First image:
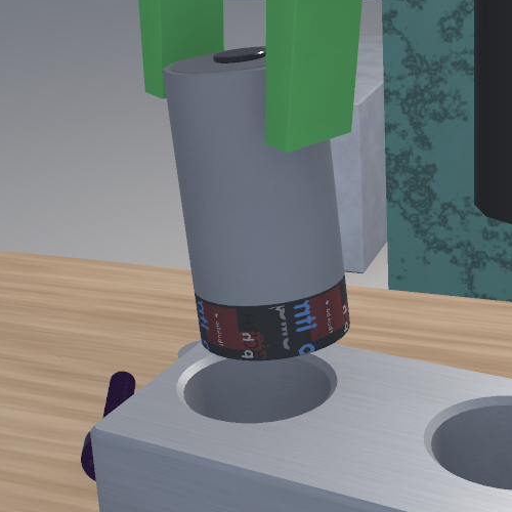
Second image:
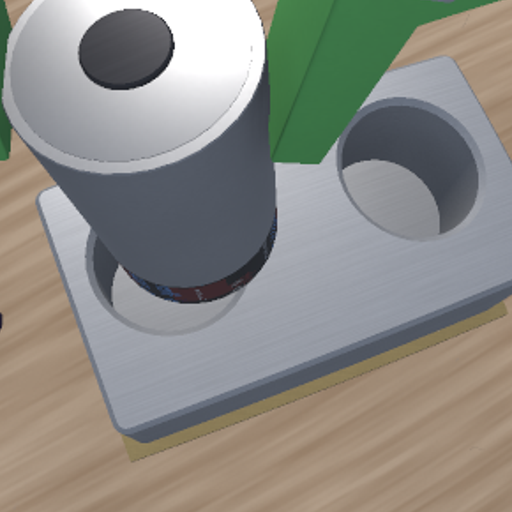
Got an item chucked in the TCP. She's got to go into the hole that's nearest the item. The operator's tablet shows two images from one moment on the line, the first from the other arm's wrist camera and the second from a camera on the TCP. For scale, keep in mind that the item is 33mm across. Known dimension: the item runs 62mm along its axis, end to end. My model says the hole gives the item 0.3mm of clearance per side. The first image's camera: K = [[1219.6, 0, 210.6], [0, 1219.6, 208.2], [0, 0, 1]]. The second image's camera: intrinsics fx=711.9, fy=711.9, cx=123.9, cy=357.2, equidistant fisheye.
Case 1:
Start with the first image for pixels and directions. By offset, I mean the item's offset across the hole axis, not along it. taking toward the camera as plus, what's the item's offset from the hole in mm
+3.4 mm

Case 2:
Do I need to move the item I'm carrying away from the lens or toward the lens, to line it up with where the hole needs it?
I need to move it away from the lens.

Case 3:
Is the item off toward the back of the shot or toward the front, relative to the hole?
Toward the front

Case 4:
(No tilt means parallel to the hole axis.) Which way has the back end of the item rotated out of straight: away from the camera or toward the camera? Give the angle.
Away from the camera, 5°

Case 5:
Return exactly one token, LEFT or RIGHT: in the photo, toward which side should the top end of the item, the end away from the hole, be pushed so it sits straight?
RIGHT

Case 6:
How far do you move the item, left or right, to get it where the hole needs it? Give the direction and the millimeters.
4.9 mm left

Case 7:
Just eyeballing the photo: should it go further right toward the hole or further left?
It should go further left.
